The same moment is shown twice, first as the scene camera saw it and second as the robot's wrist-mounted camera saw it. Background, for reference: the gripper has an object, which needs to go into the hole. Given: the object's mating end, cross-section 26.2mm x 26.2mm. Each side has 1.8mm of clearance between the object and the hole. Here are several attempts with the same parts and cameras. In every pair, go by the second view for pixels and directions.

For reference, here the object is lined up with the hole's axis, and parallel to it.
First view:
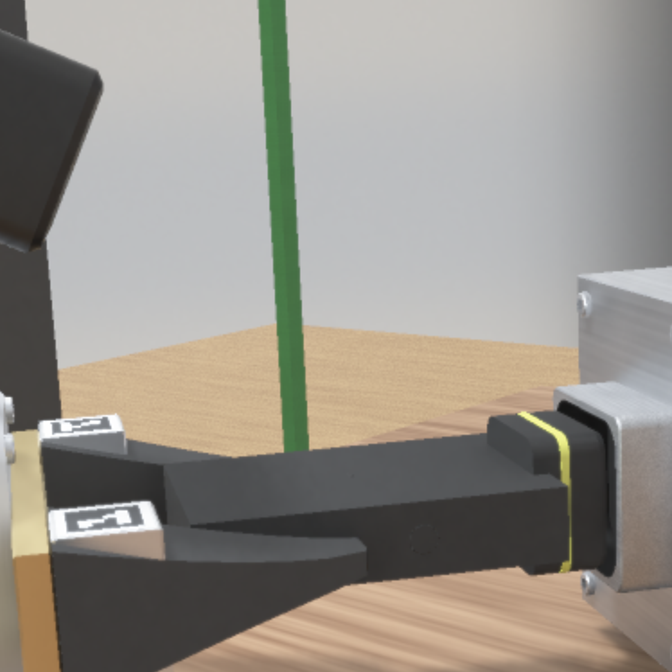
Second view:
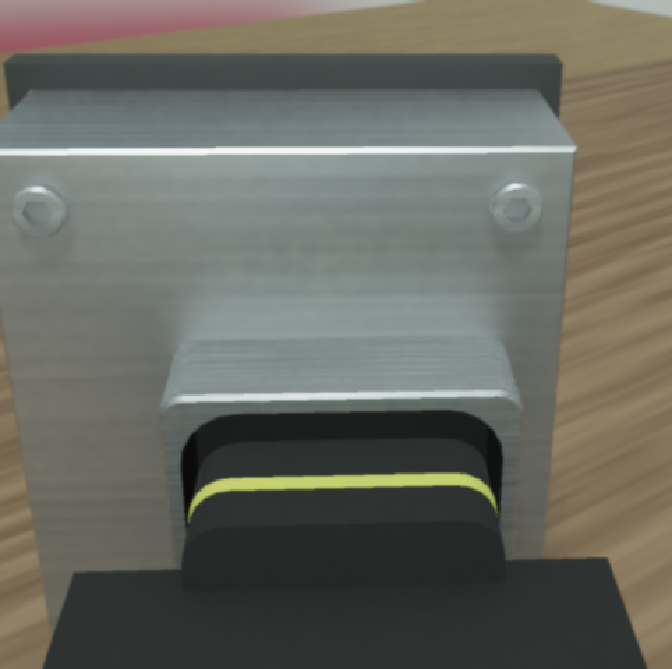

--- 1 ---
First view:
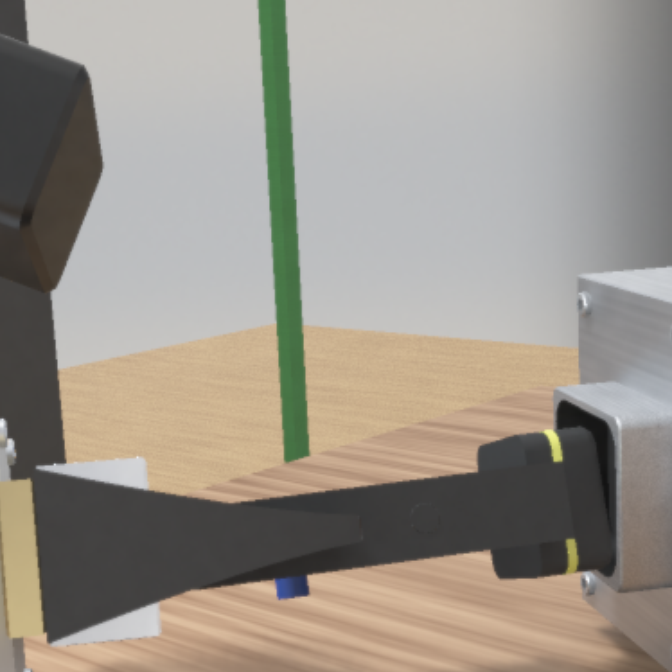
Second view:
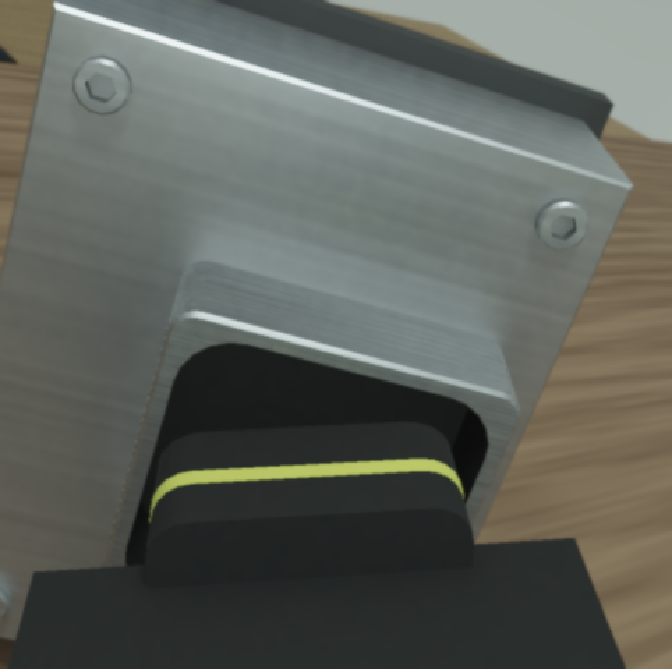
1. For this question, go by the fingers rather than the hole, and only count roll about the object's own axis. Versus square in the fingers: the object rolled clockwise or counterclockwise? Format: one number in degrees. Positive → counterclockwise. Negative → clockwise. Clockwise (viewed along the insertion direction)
-0.1
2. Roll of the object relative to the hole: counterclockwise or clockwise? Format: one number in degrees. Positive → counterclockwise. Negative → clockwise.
+18.0

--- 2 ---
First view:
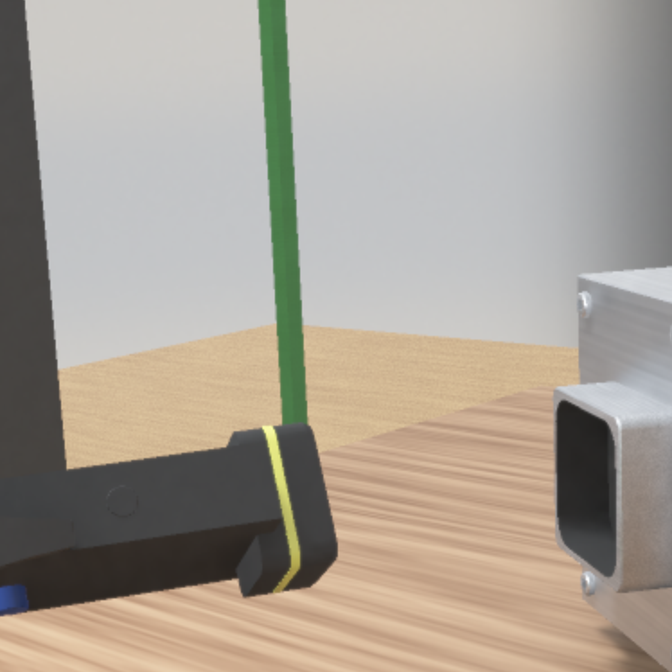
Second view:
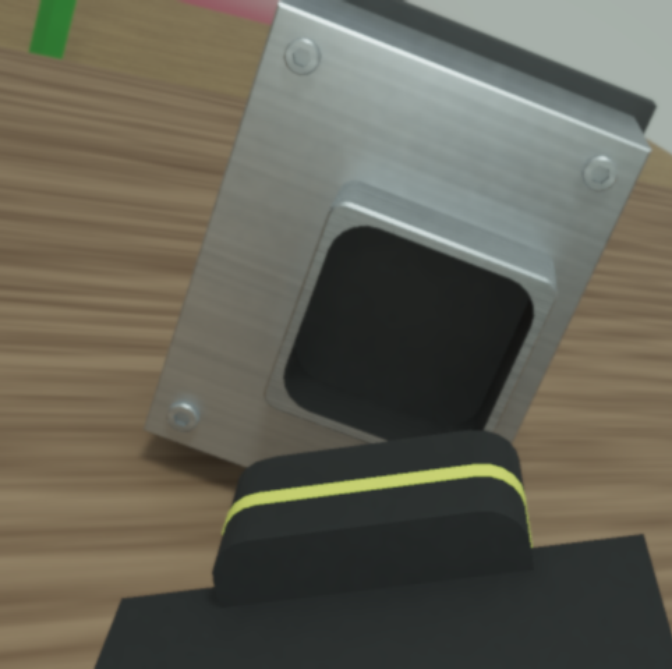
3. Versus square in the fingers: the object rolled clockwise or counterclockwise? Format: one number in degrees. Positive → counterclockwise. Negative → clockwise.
+10.3
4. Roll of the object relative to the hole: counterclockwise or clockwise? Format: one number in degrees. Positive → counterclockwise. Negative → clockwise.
+30.1

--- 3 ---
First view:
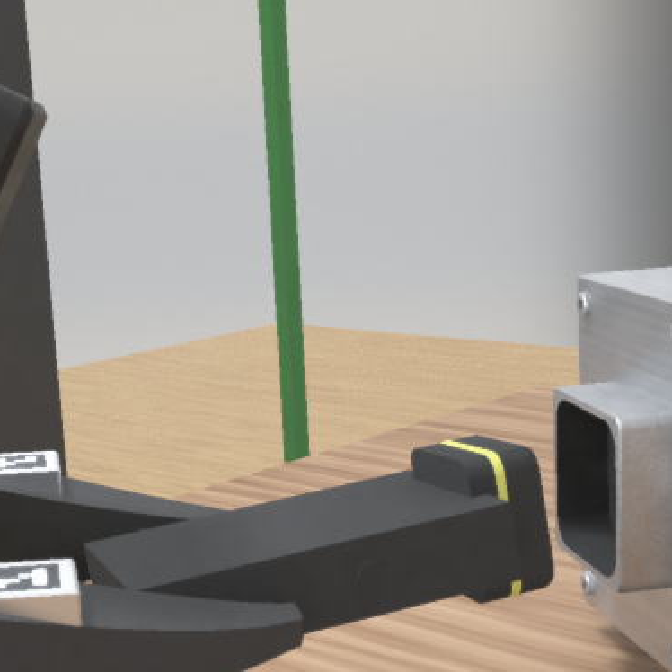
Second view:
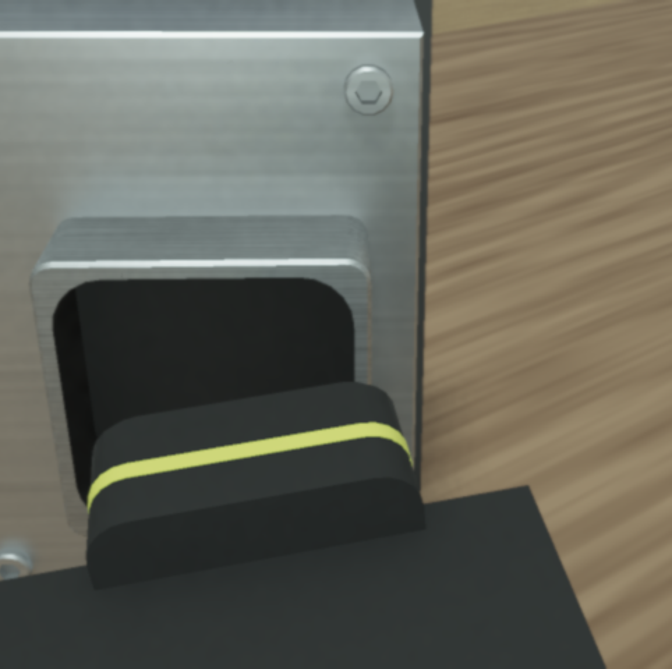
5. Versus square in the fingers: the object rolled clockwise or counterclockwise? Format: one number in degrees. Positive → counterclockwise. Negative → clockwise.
+5.0
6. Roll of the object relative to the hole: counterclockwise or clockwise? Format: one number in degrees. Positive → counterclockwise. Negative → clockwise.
+5.3
